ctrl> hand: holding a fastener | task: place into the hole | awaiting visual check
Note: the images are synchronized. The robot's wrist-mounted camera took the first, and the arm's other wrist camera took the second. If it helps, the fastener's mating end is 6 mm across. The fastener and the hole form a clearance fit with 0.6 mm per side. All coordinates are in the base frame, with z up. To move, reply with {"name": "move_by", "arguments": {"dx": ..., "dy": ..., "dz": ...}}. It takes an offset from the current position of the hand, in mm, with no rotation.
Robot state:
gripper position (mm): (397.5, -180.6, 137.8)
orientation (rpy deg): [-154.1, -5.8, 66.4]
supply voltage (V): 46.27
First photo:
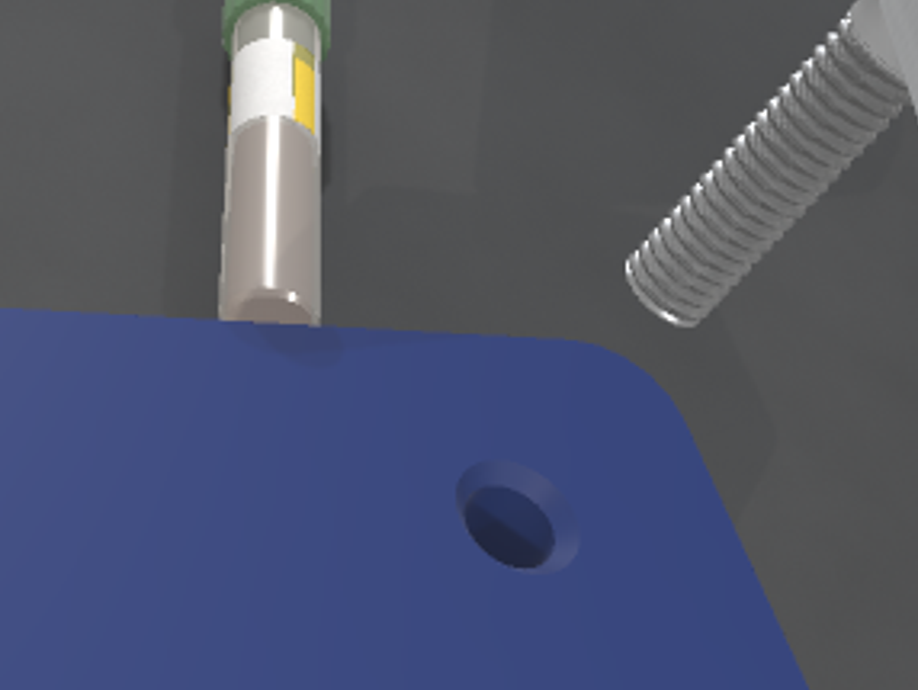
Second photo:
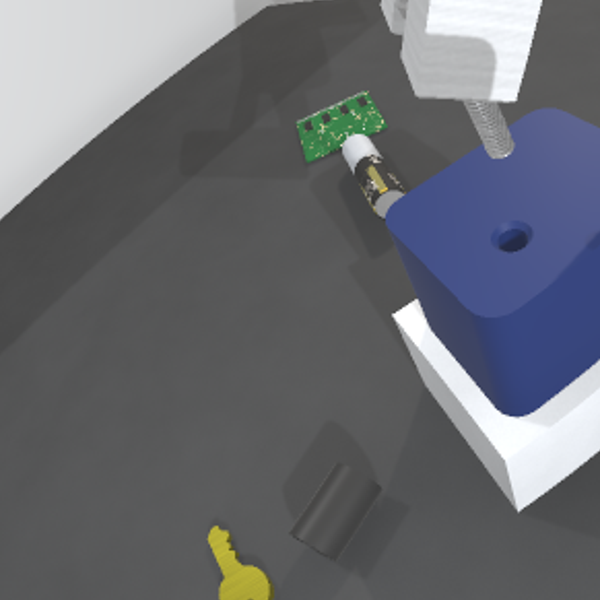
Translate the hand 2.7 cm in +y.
{"name": "move_by", "arguments": {"dx": 0.0, "dy": 27.0, "dz": 0.0}}
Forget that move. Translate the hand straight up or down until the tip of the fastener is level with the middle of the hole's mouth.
{"name": "move_by", "arguments": {"dx": 0.0, "dy": 0.0, "dz": -23.4}}
